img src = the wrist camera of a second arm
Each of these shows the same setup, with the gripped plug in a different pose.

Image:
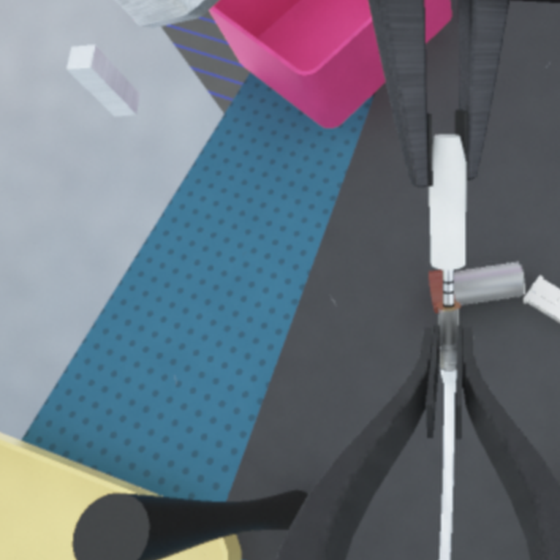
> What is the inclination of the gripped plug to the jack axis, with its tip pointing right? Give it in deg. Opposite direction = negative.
0

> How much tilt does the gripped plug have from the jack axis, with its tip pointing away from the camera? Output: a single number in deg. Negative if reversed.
0
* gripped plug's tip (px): (448, 304)

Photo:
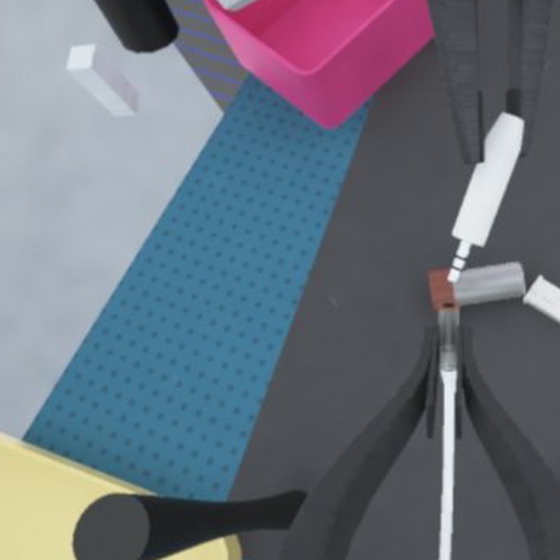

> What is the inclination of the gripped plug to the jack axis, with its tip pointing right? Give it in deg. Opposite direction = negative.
-20

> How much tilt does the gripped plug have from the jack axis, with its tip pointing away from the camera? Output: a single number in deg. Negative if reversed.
-12
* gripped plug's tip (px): (452, 281)

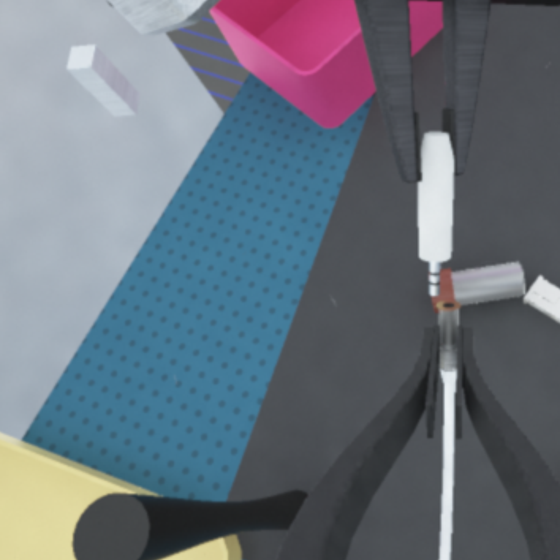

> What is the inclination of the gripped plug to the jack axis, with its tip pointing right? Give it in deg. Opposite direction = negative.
-2

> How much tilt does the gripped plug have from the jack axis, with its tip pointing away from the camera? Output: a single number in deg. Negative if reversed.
1
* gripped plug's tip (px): (434, 294)

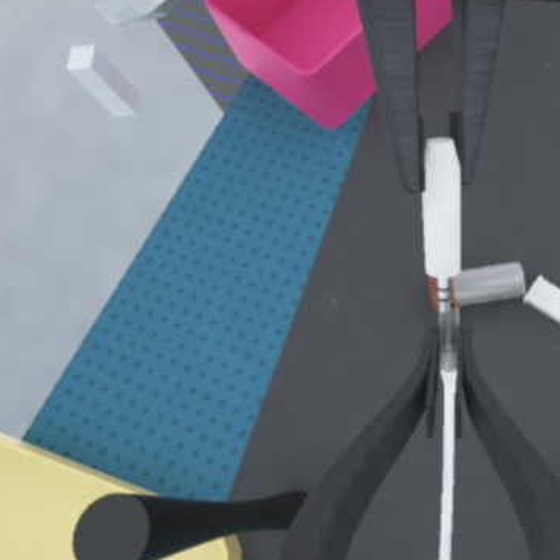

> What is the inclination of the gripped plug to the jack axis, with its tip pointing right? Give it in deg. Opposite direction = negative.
1

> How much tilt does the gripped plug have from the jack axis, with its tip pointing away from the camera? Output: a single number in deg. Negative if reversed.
2
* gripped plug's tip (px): (444, 311)

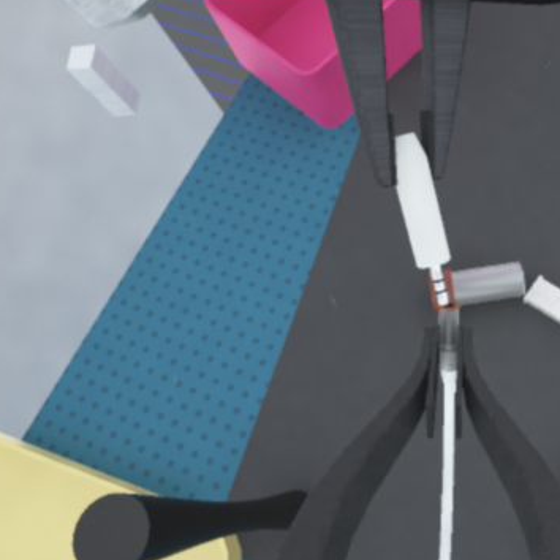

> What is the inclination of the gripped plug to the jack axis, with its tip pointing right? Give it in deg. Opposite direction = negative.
13

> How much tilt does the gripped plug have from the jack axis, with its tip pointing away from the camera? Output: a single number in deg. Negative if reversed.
-7
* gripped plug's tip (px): (444, 304)

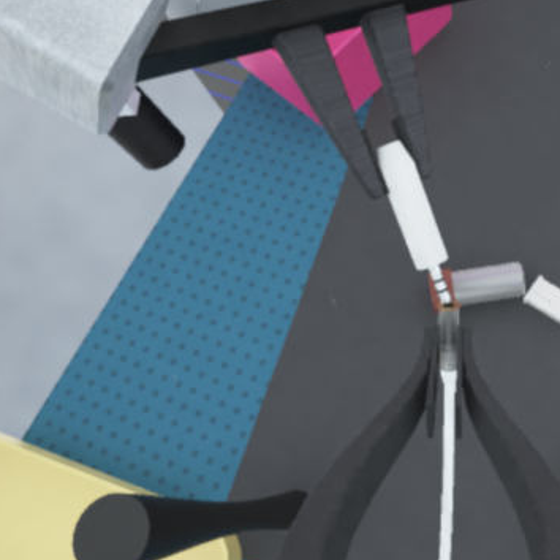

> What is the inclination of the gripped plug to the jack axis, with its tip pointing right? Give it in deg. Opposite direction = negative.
19

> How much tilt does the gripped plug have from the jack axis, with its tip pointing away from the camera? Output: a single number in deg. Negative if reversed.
-8
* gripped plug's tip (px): (446, 302)

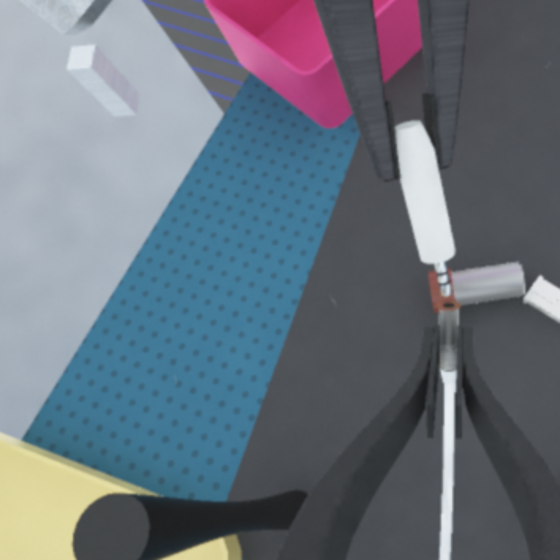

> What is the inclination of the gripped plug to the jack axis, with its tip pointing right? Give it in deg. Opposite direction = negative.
11

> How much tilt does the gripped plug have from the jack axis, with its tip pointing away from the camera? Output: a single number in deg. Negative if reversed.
7
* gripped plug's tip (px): (447, 294)

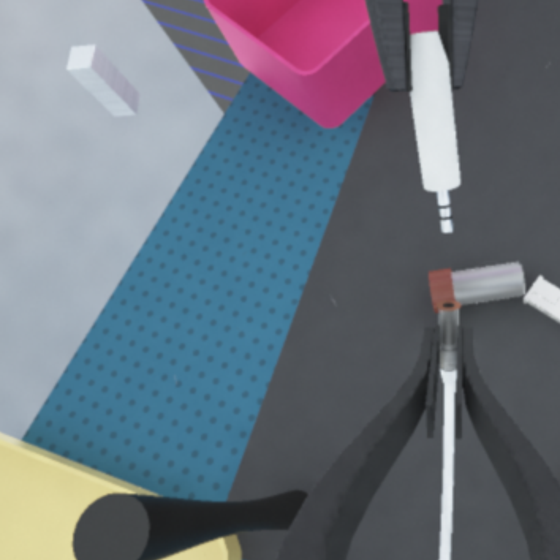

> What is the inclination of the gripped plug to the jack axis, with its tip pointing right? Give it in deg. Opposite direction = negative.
6

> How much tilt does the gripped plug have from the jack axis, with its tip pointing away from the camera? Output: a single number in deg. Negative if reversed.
4
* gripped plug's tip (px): (447, 231)
